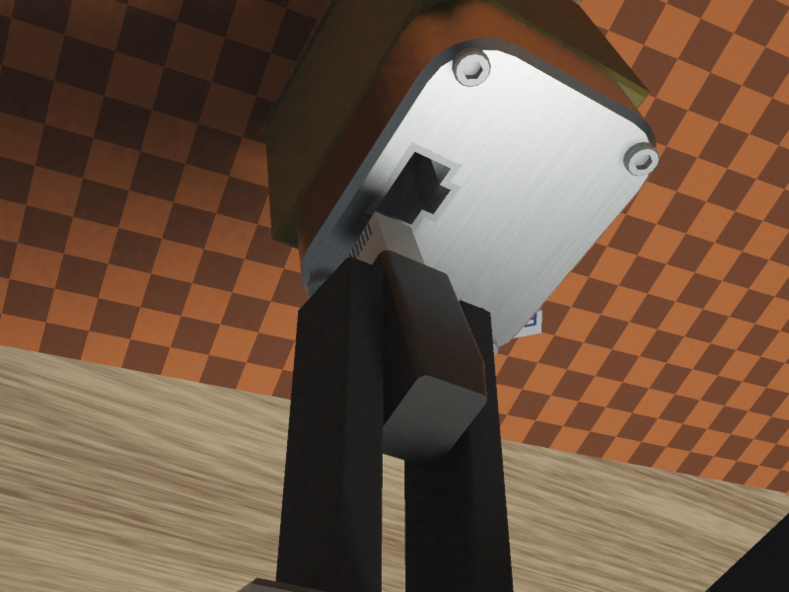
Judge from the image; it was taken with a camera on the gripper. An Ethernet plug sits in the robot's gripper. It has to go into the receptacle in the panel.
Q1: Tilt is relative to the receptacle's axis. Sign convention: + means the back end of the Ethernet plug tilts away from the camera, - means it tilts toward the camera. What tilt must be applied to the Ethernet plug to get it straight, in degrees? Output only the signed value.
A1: +4
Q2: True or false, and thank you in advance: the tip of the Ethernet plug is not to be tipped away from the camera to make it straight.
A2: True
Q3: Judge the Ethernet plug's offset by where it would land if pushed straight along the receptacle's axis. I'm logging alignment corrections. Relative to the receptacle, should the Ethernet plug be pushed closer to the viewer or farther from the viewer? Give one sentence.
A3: It should be pushed closer to the viewer.
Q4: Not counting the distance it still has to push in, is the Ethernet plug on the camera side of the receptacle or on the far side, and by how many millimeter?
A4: On the far side, 6.3 mm.
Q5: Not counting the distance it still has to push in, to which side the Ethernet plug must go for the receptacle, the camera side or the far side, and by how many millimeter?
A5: To the camera side, 6.3 mm.
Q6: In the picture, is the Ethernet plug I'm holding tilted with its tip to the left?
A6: Yes
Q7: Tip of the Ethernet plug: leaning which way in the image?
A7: Left
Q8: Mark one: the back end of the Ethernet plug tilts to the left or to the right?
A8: right
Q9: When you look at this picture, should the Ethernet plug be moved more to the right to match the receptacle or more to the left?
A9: right
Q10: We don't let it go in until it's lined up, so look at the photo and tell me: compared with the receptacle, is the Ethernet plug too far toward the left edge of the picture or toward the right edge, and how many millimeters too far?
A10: Toward the left edge, 8.2 mm
